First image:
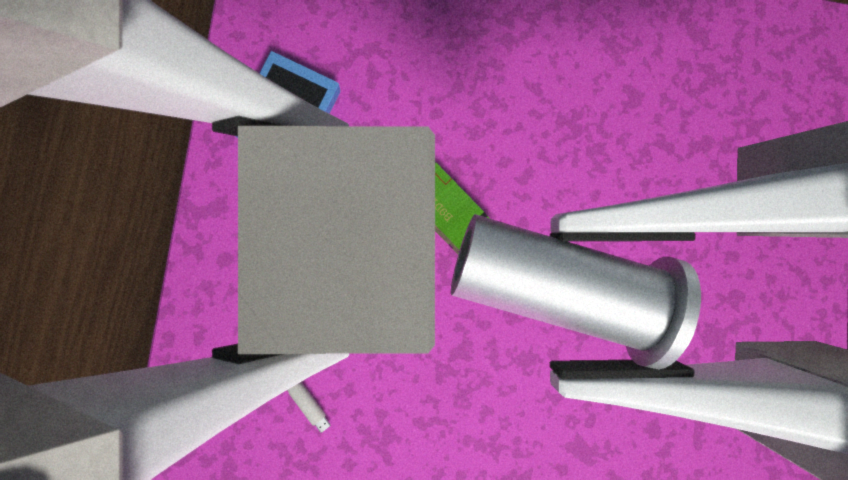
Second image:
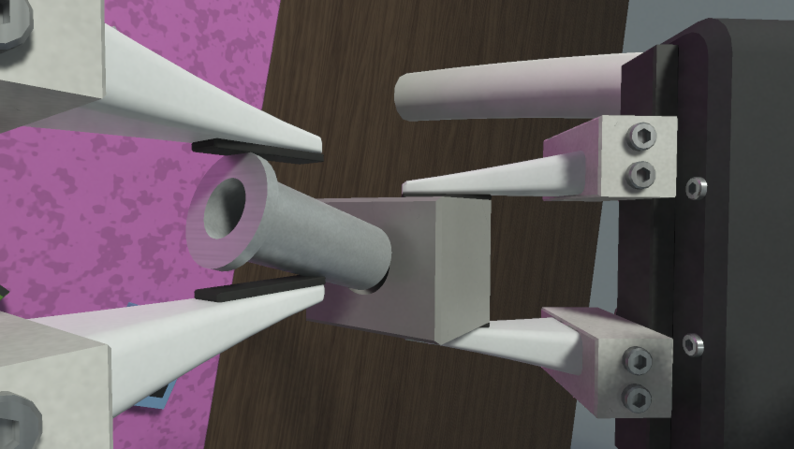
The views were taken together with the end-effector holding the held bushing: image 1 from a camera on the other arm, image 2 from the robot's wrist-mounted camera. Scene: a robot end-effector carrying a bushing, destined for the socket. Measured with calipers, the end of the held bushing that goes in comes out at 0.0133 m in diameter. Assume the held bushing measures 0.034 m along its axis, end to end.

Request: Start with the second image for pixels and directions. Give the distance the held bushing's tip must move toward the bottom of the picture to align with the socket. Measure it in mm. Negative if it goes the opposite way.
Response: 0.7
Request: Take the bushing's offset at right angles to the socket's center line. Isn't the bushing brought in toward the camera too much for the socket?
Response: Yes
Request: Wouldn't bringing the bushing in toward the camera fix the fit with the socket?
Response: No
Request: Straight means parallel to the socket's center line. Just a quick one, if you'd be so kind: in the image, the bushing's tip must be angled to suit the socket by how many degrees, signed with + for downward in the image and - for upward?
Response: -16°
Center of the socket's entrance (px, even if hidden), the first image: x=430, y=245
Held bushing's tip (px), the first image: x=462, y=254
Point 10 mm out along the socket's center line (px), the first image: x=491, y=245
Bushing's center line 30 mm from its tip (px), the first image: x=643, y=307
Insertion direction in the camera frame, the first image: [-1.00, 0.00, -0.02]
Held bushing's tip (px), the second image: x=364, y=257
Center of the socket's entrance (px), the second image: x=362, y=261
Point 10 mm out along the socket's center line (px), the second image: x=330, y=265
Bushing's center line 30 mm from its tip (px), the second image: x=244, y=215
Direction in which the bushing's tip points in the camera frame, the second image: [0.55, 0.27, 0.79]
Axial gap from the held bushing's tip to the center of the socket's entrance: 4.9 mm
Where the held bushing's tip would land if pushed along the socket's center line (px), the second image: x=378, y=255
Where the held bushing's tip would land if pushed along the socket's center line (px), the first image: x=431, y=254
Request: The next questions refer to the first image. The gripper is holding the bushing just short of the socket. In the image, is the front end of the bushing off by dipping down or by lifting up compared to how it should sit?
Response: up
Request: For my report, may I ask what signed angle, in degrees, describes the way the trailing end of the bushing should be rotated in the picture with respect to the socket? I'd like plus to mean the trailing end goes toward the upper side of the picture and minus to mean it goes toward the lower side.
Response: +16°
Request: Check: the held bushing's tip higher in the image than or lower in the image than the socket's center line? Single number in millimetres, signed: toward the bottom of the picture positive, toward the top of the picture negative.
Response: 1.5
